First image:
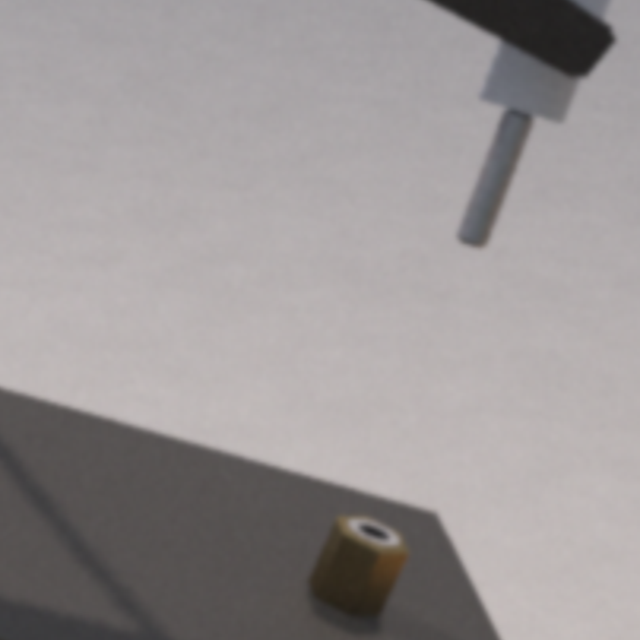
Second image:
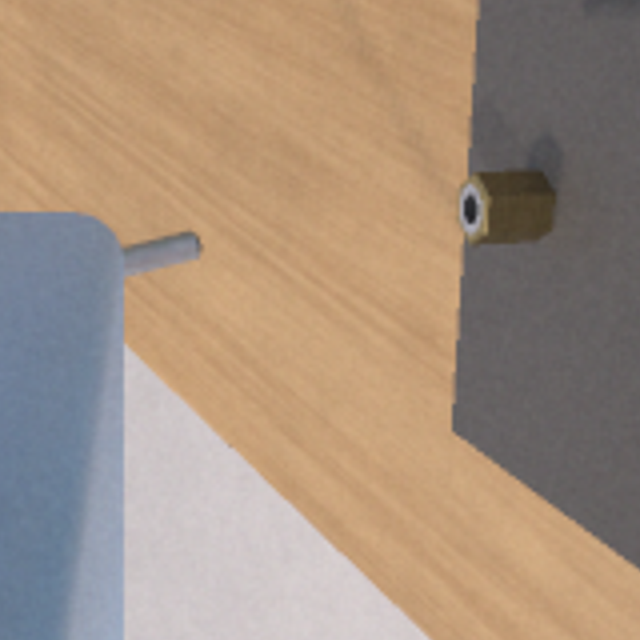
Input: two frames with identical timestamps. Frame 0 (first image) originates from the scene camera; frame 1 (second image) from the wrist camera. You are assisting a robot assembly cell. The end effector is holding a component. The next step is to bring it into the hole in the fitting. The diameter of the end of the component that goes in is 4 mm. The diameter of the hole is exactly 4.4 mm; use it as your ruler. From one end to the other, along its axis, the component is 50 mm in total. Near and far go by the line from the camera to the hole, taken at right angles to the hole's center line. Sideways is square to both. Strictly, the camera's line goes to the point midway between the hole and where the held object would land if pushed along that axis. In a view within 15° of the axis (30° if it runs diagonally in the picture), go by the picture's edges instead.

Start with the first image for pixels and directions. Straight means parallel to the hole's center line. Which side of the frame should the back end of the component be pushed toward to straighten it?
Right
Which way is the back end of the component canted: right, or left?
It's canted left.
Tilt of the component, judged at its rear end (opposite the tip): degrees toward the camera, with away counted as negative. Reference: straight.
-11.0°
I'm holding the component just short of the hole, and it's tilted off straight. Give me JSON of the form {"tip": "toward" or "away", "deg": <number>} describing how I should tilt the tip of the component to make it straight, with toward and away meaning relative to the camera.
{"tip": "away", "deg": 11.0}
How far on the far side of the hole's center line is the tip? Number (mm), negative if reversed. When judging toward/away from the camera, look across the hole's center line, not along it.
+1
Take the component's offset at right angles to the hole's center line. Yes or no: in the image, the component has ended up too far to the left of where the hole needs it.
Yes
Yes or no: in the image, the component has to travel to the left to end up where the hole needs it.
No
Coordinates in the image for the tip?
[469, 244]
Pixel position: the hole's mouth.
[374, 532]
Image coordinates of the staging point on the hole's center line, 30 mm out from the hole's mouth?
[464, 335]
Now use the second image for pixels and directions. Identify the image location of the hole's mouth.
[470, 209]
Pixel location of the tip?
[198, 243]
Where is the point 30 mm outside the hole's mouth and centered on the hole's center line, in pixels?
[269, 218]
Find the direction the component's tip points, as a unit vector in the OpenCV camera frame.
[0.95, -0.25, 0.17]
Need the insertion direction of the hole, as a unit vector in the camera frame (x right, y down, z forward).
[0.97, -0.06, 0.24]
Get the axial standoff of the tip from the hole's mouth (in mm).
41
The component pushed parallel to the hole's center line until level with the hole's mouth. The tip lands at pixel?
[481, 229]
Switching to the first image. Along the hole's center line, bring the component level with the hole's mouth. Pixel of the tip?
[346, 518]
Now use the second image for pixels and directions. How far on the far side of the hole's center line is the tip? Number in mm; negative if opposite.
-3
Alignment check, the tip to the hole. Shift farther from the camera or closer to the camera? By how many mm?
3 mm farther
